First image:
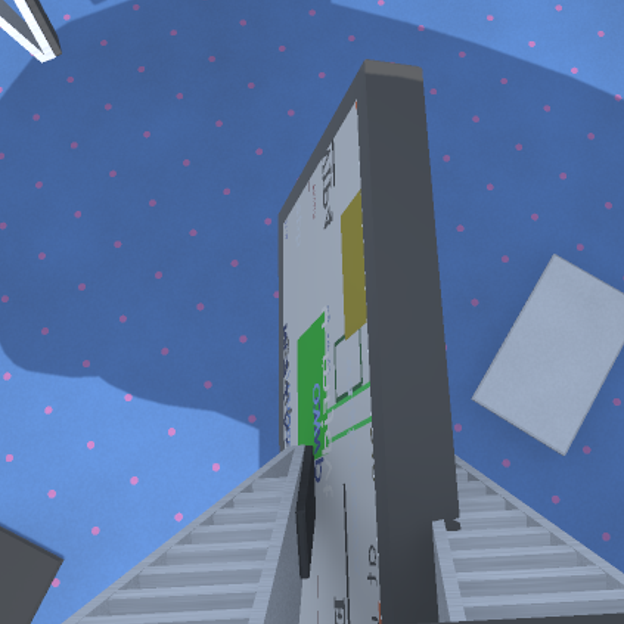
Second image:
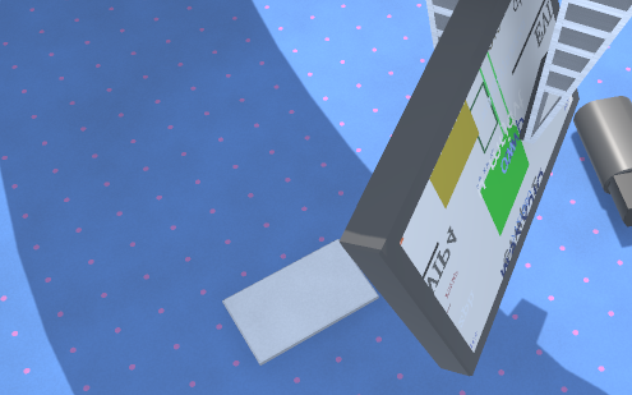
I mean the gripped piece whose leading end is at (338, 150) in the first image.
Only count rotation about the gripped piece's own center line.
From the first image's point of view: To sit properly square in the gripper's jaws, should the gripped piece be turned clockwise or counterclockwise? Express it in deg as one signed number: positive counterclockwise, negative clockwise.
+19
